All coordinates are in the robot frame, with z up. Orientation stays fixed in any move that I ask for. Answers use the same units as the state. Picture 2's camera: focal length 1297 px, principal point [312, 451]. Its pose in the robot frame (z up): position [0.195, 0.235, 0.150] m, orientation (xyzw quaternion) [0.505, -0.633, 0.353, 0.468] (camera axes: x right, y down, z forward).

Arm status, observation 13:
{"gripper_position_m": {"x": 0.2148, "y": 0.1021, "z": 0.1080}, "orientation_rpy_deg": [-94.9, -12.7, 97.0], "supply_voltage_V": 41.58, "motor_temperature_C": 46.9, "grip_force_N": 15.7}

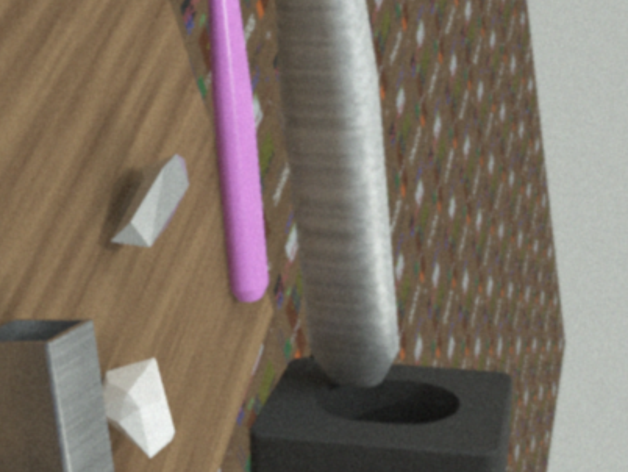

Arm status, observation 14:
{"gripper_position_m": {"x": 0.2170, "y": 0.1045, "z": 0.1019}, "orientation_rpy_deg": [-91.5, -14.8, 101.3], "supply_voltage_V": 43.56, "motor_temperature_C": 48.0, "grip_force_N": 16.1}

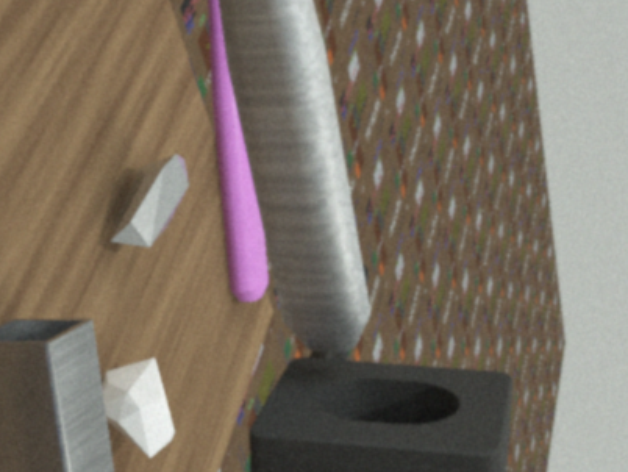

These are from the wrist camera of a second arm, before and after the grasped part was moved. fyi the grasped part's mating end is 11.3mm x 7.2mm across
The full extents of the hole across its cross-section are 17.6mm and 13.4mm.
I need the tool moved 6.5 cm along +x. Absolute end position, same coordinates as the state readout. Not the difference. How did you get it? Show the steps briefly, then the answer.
Now at {"x": 0.2170, "y": 0.1045, "z": 0.1019}
Move by {"x": 0.0650, "y": 0.0000, "z": 0.0000}
x: 0.2170 + 0.0650 = 0.2820
y: 0.1045 + 0.0000 = 0.1045
z: 0.1019 + 0.0000 = 0.1019
Answer: {"x": 0.2820, "y": 0.1045, "z": 0.1019}

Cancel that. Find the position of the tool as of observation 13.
{"x": 0.2148, "y": 0.1021, "z": 0.1080}
